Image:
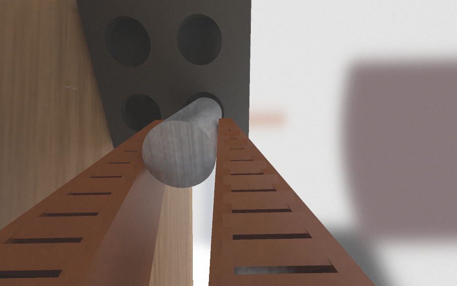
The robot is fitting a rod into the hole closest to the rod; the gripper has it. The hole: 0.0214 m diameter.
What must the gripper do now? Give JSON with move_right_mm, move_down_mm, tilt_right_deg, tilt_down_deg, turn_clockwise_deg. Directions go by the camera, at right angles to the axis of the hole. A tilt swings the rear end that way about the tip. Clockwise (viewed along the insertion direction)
{"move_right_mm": -1.2, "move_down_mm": -0.1, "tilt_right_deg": 0, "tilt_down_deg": 0, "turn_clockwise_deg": 0}
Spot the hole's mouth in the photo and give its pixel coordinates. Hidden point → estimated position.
(204, 112)
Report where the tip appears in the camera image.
(205, 114)
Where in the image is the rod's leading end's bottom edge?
(206, 130)
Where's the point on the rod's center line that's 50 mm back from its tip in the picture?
(181, 153)
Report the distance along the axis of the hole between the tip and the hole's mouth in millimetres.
Hard to tell from nearly end-on: roughly 0 to 8 mm. A side view would help.
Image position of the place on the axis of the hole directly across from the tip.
(203, 114)
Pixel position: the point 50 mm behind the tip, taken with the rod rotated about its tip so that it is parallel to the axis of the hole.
(181, 152)
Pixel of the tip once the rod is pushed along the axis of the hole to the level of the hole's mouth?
(206, 112)
